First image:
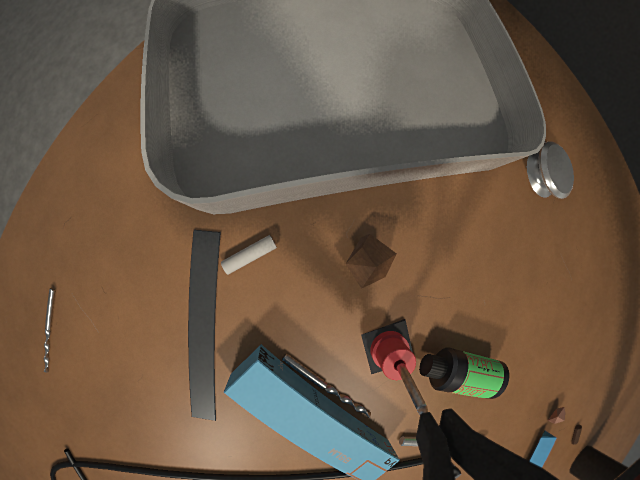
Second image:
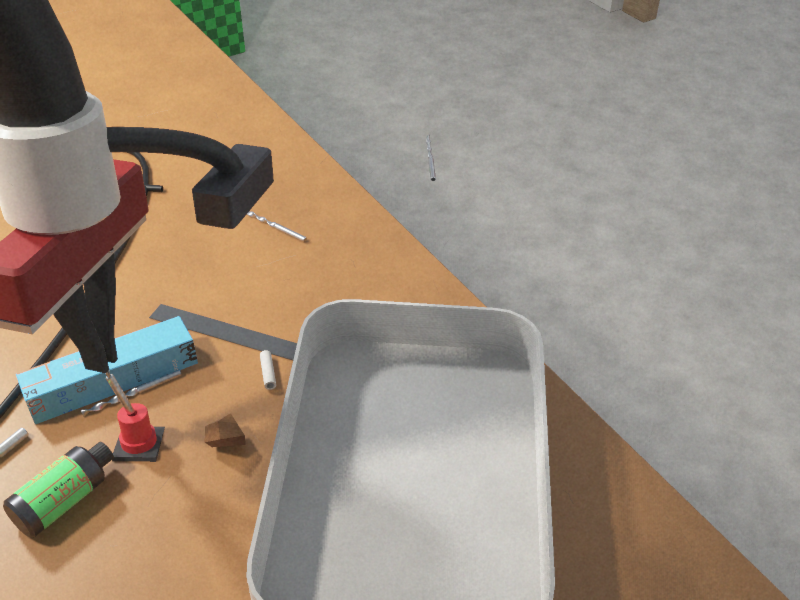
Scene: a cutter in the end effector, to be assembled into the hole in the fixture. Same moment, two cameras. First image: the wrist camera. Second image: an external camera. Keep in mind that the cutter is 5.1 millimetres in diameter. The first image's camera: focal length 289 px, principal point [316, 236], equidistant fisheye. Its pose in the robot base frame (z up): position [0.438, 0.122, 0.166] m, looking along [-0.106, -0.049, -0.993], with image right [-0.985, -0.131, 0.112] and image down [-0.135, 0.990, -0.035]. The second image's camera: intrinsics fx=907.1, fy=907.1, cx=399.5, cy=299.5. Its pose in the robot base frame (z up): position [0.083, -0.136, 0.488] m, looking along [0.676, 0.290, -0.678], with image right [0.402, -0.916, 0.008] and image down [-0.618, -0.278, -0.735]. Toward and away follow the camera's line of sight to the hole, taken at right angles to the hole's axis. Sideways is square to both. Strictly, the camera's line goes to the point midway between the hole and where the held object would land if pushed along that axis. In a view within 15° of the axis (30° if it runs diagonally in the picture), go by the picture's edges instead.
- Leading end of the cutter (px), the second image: [131, 412]

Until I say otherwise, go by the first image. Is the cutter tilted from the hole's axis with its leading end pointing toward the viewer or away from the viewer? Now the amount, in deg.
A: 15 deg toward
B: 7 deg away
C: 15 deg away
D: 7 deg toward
A

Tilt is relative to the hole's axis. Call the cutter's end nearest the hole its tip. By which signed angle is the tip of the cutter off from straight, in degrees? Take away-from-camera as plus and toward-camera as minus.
-15°
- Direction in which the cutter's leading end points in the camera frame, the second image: [0.26, 0.78, 0.57]
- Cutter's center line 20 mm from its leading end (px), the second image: [117, 390]
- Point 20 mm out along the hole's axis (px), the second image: [127, 390]
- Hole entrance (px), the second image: [132, 412]
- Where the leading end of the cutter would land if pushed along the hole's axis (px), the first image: [400, 365]
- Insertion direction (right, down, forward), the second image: [-0.01, 0.81, 0.59]
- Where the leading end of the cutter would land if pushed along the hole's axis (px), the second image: [131, 413]
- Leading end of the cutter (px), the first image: [400, 366]
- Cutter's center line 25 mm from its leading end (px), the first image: [416, 397]

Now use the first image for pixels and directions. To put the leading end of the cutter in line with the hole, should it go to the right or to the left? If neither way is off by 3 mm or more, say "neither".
neither
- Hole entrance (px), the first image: [399, 365]
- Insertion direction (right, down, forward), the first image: [0.00, 0.00, 1.00]
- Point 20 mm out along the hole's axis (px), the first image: [410, 381]
